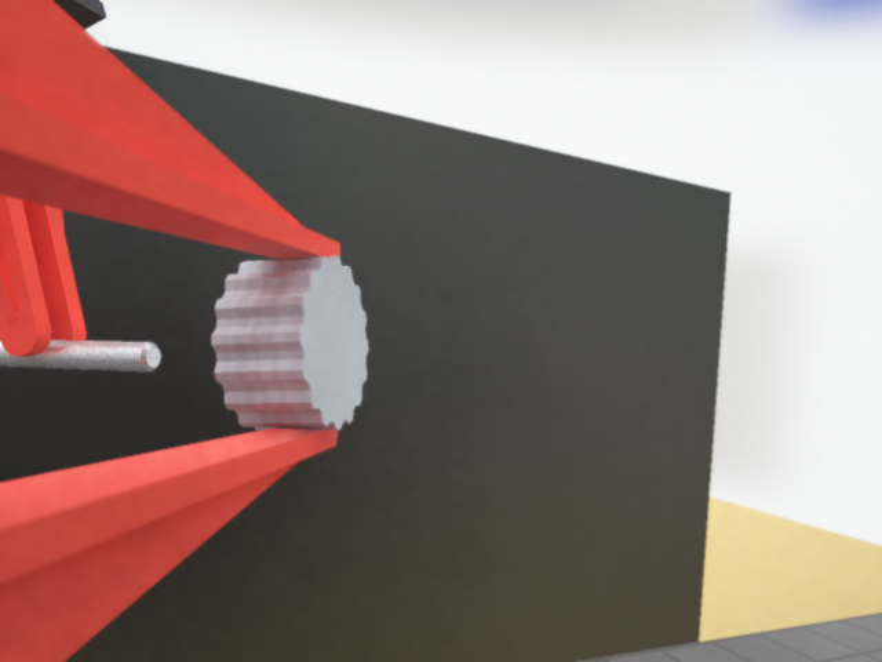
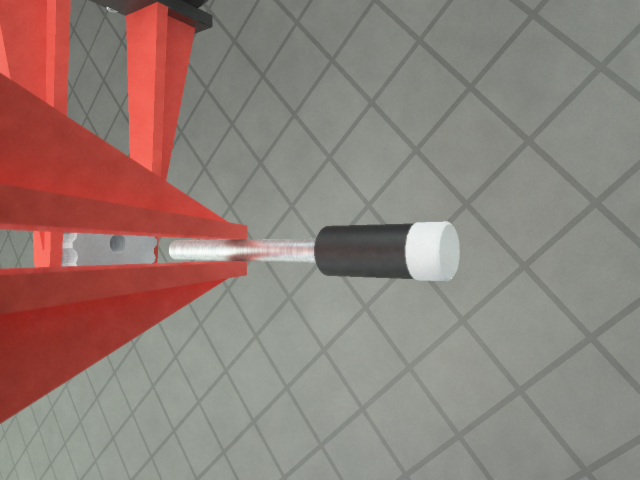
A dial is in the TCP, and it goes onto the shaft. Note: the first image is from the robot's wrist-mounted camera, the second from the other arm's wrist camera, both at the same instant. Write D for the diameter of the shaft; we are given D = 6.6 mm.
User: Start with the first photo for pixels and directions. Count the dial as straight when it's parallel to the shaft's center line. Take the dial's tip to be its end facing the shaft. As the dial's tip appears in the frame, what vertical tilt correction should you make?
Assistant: Tip tilted up
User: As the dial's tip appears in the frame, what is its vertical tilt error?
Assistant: Tip tilted down
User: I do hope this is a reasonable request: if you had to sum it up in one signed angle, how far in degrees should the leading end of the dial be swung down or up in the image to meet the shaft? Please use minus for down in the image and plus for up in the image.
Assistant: +3°
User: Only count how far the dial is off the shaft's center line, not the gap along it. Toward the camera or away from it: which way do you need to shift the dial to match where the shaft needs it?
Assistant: Away
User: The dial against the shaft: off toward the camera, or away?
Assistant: toward the camera
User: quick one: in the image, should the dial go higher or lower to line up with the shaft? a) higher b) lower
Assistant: b
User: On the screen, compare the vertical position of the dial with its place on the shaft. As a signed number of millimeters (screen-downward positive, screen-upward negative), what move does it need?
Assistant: +3.2 mm
